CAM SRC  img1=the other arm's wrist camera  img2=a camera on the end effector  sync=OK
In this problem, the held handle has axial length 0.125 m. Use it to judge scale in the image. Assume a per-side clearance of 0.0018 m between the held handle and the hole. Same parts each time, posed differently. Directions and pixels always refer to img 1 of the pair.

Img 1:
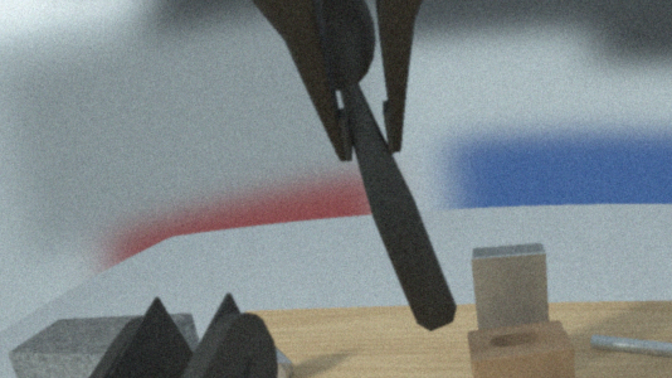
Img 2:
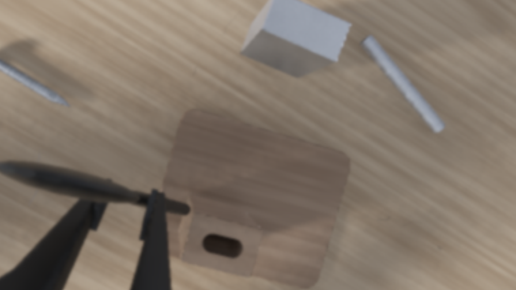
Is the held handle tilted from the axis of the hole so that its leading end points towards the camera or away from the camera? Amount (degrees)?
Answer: Towards, 7 deg
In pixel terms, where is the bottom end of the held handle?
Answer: x=441, y=326
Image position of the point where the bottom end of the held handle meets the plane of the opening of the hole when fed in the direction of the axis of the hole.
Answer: x=442, y=333

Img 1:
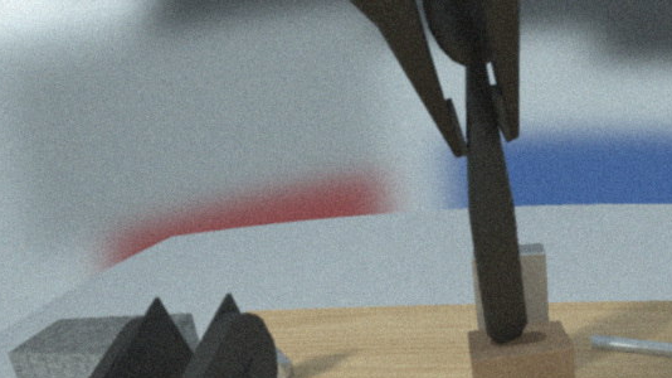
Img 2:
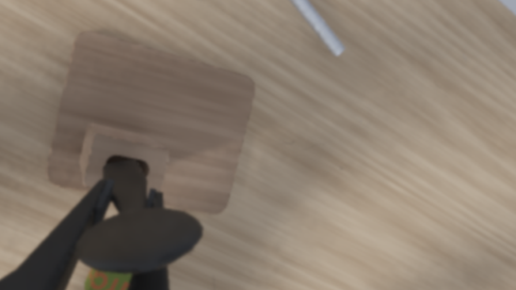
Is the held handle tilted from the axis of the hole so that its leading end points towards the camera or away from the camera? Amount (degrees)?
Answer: Away, 1 deg
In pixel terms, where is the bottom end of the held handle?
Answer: x=508, y=338
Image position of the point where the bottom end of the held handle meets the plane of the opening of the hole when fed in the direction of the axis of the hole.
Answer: x=509, y=340

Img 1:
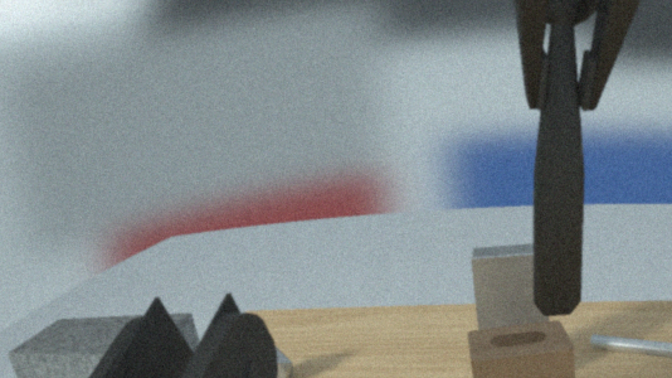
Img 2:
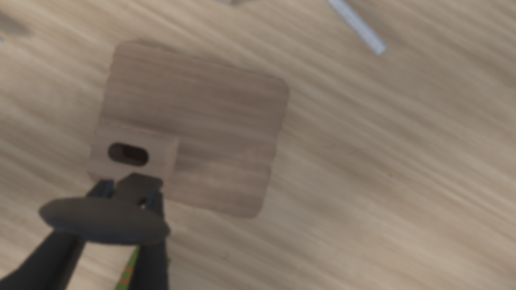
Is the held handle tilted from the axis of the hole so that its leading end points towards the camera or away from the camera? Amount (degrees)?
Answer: Towards, 1 deg
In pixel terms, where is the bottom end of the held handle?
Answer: x=557, y=313
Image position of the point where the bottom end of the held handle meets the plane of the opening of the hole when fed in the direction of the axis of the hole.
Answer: x=558, y=345

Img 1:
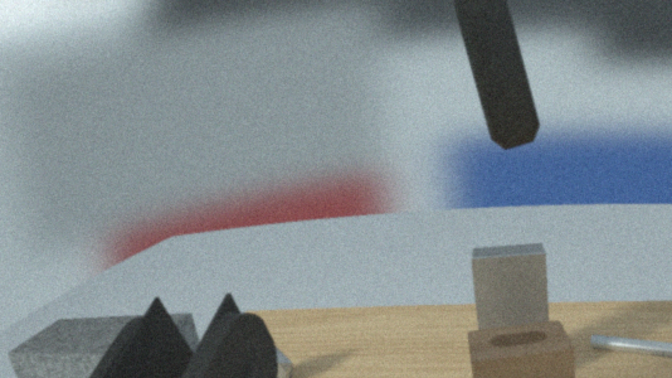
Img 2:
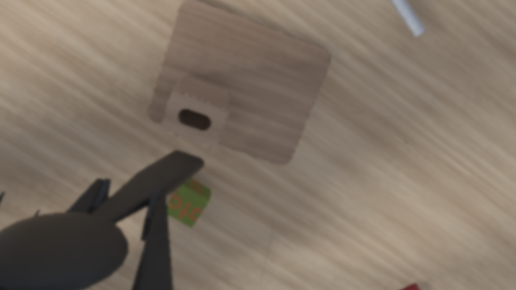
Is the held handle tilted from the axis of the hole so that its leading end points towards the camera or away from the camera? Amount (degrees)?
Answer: Away, 1 deg
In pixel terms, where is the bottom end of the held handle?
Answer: x=519, y=145
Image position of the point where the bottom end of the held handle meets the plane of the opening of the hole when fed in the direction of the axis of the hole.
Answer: x=530, y=340

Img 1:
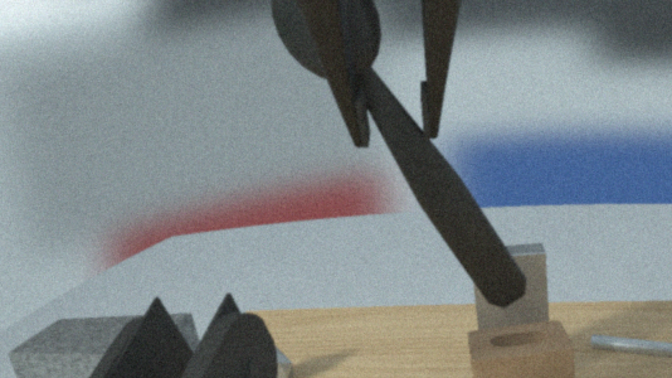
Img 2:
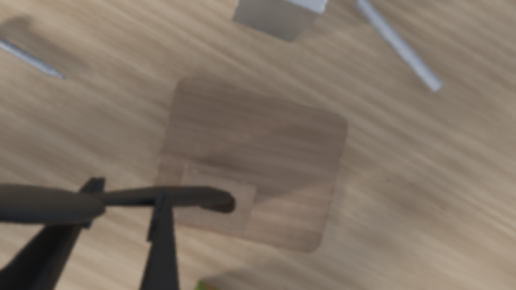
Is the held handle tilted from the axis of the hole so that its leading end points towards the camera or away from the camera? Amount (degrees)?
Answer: Away, 5 deg
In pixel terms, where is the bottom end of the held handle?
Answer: x=513, y=300
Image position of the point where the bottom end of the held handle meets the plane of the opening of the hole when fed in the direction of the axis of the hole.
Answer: x=516, y=333
